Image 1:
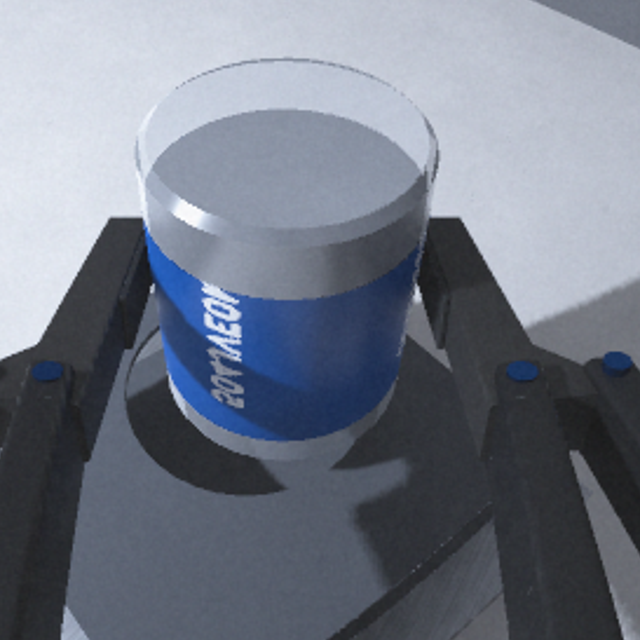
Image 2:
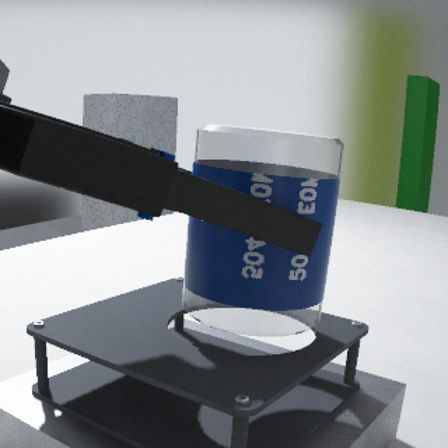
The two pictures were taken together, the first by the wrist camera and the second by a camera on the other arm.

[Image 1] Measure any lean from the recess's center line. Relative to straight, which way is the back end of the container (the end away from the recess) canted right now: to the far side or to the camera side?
Far side
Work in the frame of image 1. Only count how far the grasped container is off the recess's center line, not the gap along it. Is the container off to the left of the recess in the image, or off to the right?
It's off to the right.
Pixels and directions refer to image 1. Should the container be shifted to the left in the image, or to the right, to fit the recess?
It should be shifted to the left.
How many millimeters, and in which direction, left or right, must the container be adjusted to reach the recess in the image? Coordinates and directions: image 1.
9 mm, left
